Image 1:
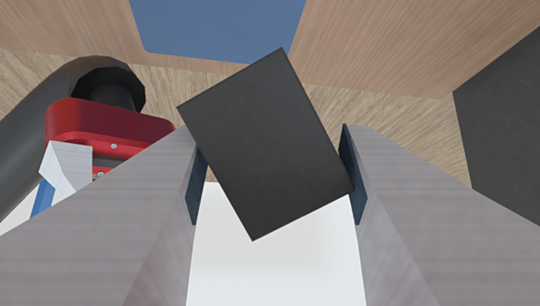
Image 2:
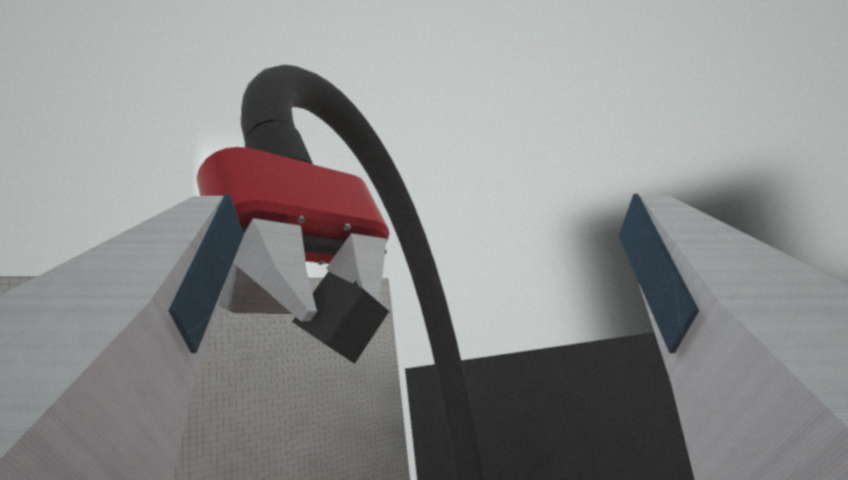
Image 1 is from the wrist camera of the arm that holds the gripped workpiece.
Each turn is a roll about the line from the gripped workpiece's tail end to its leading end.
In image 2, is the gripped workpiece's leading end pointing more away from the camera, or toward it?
toward
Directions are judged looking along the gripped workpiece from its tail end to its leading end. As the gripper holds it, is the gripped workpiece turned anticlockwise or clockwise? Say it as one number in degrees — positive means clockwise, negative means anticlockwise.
-28
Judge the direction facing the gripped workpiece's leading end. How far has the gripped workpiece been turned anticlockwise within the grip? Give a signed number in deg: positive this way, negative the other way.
-28
